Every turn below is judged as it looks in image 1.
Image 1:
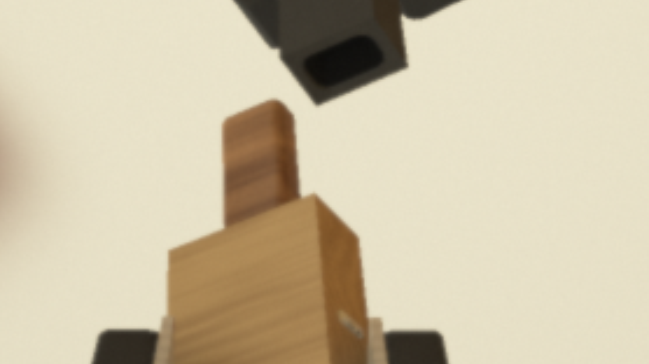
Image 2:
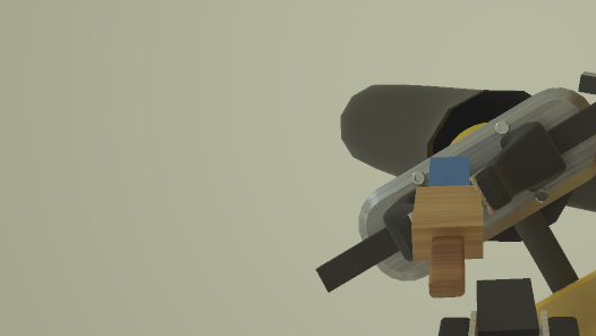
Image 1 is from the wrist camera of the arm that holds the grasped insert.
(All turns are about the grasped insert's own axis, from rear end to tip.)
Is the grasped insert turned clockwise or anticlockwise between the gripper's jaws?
anticlockwise
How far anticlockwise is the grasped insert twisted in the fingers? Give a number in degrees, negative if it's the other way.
31
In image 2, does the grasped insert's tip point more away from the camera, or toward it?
toward
